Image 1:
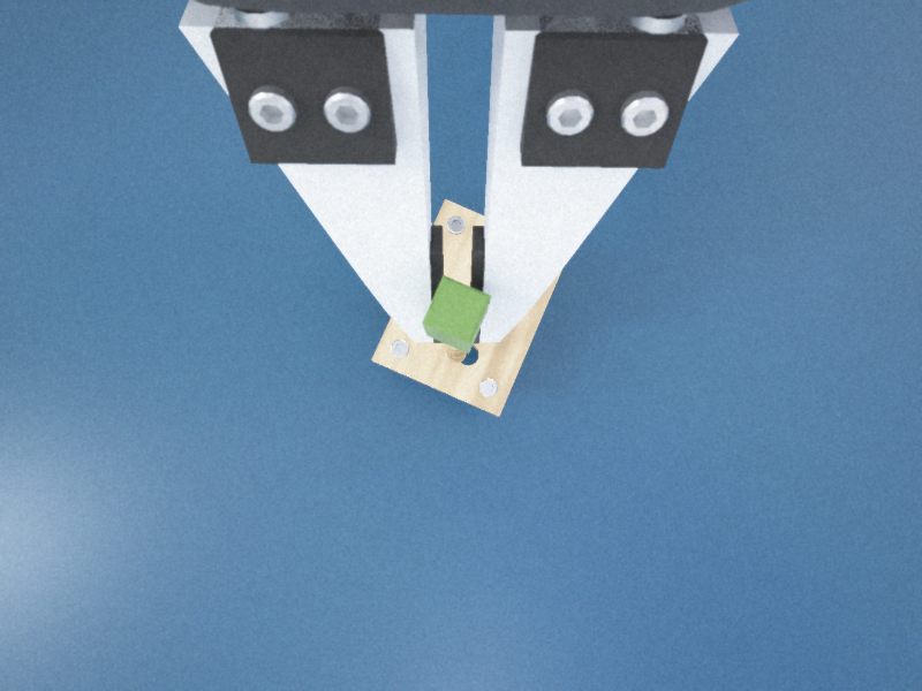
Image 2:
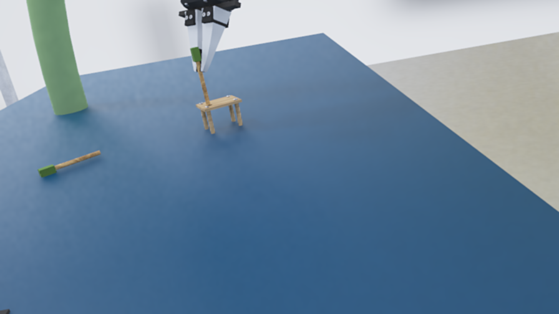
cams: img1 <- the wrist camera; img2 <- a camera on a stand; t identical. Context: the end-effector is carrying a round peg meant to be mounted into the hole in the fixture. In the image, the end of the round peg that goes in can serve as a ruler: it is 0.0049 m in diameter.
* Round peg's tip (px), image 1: (456, 353)
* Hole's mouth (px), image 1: (468, 354)
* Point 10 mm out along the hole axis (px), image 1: (470, 350)
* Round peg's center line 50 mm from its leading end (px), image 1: (456, 325)
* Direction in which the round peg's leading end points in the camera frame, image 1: [-0.01, 0.11, 0.99]
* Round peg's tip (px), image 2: (208, 104)
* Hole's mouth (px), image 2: (210, 105)
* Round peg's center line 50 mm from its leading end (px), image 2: (197, 62)
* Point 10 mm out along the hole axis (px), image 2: (208, 96)
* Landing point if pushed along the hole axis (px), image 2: (208, 105)
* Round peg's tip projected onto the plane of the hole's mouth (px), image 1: (456, 353)
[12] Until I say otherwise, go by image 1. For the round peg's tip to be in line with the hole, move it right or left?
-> Right
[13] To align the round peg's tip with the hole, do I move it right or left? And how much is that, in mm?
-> Right, 3.0 mm
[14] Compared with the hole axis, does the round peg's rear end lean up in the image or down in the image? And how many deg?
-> 0°
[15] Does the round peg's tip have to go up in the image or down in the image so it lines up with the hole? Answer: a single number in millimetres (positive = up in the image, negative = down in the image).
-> -0.2
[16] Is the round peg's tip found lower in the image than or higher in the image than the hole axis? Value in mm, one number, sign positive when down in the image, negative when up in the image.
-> -0.2
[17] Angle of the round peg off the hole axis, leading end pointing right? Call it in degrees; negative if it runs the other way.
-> +2
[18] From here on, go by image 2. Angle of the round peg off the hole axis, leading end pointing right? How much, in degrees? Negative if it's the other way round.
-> +1
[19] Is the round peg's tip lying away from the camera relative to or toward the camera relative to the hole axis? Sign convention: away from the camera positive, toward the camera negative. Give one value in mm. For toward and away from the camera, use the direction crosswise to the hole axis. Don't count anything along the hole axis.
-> +2.5
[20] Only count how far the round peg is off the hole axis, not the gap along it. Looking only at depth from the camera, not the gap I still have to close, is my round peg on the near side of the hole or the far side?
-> It's on the far side.
